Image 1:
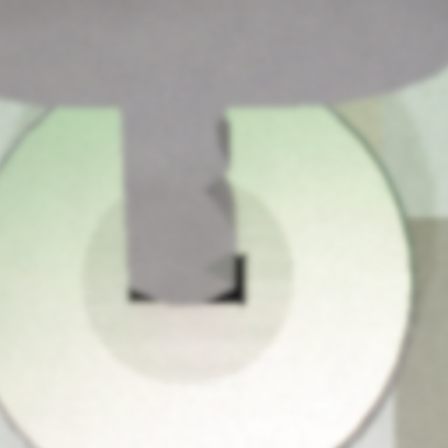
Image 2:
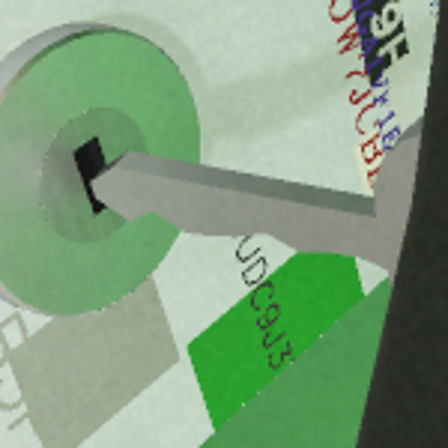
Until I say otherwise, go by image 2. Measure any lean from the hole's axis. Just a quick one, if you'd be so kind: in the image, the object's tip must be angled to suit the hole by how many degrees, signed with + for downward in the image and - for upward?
-6°
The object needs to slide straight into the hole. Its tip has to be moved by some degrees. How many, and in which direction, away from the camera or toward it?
11 degrees, away from the camera.
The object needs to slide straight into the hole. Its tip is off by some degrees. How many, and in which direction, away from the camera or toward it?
11 degrees, toward the camera.
